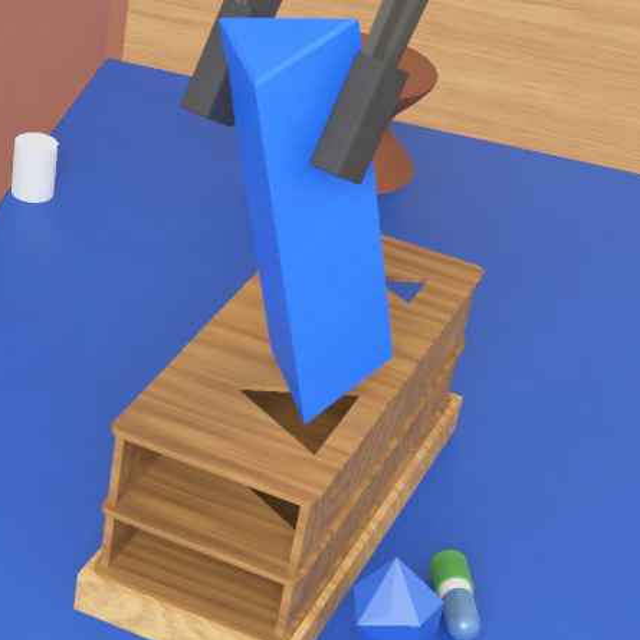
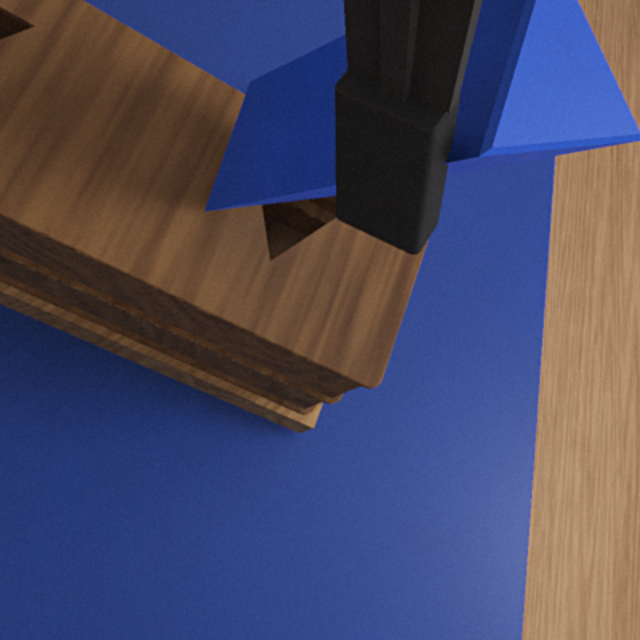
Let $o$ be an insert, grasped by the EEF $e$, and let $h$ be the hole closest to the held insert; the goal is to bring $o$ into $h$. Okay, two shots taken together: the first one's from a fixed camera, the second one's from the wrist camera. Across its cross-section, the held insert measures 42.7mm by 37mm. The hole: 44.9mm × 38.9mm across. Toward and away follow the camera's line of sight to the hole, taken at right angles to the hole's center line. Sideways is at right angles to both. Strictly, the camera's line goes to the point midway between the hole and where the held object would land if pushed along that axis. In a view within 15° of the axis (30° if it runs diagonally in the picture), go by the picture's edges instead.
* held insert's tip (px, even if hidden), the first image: (323, 378)
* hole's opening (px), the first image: (303, 409)
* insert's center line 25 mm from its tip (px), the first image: (315, 320)
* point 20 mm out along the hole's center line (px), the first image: (313, 358)
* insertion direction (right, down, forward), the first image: [-0.11, 0.79, 0.60]
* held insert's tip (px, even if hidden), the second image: (261, 164)
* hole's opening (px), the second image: (298, 193)
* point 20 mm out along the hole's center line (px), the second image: (322, 168)
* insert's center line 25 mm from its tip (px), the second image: (298, 153)
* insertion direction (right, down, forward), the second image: [-0.47, 0.24, 0.85]
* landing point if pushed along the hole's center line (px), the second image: (257, 169)
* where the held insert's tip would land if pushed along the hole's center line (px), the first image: (320, 389)

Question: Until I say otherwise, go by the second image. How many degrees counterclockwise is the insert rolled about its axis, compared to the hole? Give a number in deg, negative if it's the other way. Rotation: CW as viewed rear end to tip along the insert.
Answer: -22.0

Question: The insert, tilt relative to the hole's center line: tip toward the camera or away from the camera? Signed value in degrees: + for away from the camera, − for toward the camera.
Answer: 8.5

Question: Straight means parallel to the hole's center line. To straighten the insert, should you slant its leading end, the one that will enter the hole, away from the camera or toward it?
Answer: toward

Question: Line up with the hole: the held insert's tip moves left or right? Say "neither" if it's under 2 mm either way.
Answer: right

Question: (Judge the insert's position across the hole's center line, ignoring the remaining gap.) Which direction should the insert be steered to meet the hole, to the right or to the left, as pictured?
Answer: It should be steered to the right.

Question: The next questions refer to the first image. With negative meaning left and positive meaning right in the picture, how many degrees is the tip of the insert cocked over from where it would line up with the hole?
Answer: 14.6°

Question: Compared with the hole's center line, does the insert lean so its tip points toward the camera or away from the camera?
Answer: away
